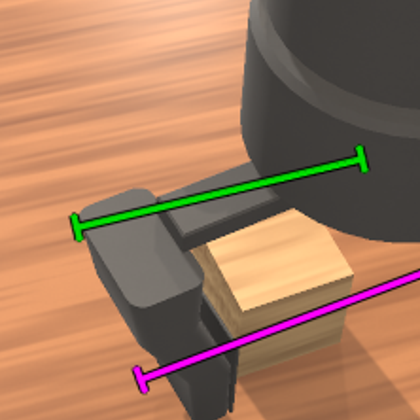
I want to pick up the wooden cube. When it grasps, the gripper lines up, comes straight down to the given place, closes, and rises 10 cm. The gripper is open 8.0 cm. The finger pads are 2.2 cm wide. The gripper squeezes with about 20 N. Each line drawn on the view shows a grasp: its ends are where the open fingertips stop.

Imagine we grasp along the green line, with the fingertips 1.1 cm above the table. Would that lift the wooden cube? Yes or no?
No
